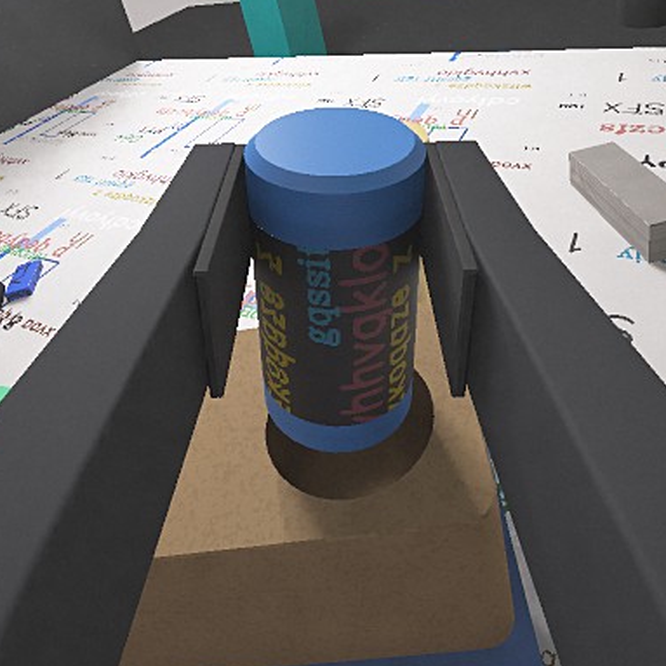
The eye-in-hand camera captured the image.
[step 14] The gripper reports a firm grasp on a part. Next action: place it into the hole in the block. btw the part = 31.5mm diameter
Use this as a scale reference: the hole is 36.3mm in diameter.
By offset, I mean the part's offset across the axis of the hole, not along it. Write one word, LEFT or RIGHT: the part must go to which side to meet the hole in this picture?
RIGHT

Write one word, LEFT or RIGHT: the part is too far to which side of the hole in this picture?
LEFT

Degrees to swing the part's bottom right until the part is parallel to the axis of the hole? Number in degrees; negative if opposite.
11

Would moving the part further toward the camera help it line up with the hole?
Yes

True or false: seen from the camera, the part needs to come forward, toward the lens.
True
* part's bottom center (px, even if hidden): (337, 392)
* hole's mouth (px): (348, 415)
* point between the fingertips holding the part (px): (335, 194)
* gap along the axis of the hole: 2.8 mm
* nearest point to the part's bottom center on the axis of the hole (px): (345, 405)
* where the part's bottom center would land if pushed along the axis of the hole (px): (340, 401)
